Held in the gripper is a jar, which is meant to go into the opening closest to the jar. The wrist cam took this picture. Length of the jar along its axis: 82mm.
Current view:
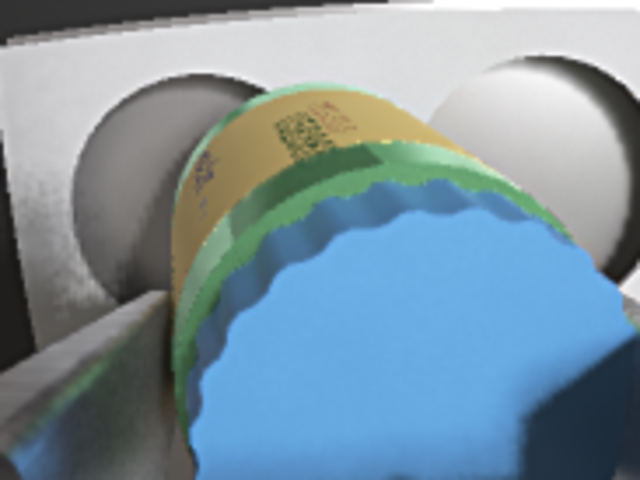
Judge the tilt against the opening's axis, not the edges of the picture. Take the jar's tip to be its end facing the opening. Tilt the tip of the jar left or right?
Right
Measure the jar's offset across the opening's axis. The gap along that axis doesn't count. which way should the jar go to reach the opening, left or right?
left
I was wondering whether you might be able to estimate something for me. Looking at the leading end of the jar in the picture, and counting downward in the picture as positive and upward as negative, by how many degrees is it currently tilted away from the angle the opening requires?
-4°
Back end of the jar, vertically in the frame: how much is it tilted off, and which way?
4°, down
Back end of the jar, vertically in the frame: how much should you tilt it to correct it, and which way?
4°, up
